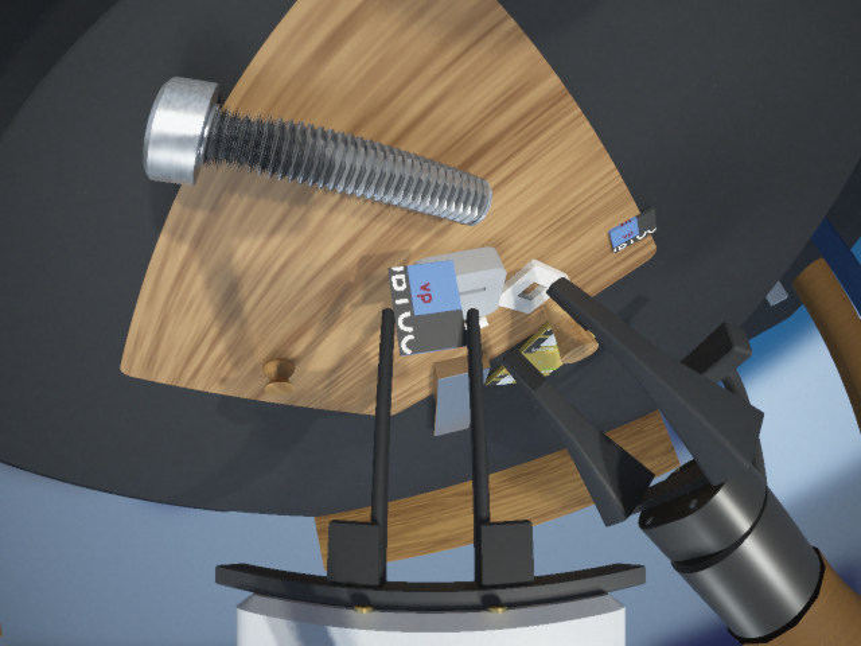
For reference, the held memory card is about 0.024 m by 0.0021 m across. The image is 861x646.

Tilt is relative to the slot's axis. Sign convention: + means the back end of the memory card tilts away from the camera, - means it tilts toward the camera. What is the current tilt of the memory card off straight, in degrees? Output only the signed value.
+18

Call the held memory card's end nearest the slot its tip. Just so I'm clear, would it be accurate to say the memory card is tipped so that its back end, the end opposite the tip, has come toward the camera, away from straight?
No

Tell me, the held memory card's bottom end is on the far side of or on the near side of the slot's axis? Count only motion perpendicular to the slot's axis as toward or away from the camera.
near side

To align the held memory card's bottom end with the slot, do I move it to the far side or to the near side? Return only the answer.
far side

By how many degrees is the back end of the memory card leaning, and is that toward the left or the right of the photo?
8°, toward the left.

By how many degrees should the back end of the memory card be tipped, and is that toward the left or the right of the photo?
8°, toward the right.
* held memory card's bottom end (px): [420, 264]
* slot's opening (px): [462, 293]
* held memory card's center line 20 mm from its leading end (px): [428, 317]
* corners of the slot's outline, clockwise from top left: [438, 296], [486, 287], [485, 290], [438, 300]
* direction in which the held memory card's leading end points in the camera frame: [-0.16, -0.97, 0.19]
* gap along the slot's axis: 18 mm
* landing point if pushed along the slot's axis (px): [410, 231]
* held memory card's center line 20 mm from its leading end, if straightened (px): [433, 309]
